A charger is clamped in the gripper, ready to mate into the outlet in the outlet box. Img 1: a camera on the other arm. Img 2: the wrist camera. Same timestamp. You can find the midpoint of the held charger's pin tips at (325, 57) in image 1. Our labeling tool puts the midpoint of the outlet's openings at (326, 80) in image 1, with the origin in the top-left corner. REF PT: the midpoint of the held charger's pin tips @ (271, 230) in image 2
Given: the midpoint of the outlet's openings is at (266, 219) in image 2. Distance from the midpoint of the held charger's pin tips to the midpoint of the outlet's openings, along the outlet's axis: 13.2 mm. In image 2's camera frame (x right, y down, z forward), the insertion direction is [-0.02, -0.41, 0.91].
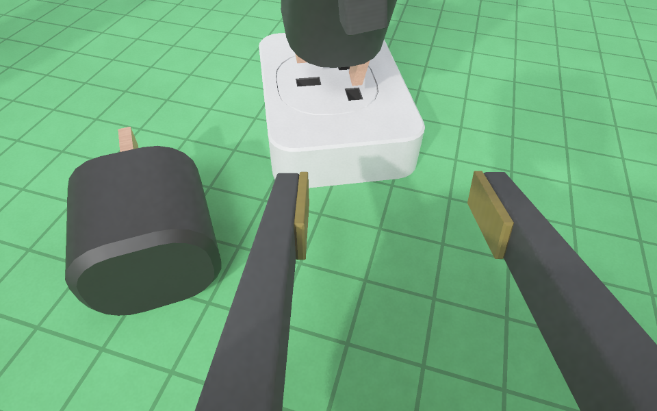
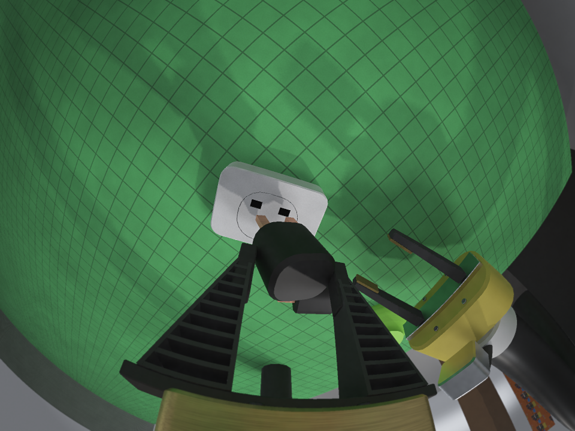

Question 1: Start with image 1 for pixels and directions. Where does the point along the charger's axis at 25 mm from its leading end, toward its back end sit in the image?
(334, 7)

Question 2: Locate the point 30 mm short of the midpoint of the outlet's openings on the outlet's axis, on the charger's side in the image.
(327, 8)

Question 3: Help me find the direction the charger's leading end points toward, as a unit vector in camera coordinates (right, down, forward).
[-0.12, 0.36, 0.93]

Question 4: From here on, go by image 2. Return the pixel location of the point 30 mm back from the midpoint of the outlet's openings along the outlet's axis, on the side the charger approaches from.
(264, 238)

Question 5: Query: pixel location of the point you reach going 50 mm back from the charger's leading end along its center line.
(300, 274)

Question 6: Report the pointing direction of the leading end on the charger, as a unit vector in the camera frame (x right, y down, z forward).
[-0.37, -0.44, 0.82]

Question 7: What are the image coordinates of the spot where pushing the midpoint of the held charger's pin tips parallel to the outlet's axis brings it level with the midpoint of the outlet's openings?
(272, 222)

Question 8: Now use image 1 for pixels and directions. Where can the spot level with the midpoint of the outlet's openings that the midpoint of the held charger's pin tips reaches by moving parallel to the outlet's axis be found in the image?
(325, 87)

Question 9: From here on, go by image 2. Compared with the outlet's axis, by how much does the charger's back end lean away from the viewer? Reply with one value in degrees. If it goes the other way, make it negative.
+1

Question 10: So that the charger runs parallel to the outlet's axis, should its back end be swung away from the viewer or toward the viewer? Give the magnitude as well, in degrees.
toward, 1 deg

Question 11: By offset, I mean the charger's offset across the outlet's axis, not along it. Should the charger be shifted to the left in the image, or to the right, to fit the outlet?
It should be shifted to the left.

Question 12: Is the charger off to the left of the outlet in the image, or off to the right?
It's off to the right.

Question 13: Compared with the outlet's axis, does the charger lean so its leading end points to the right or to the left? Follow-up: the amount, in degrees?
left, 21 deg

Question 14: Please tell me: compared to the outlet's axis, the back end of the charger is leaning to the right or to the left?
right

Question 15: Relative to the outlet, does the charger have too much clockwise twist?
No.

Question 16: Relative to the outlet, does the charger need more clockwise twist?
Yes.

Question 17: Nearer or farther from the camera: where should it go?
nearer

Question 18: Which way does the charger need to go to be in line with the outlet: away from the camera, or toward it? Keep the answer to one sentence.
It needs to go toward the camera.
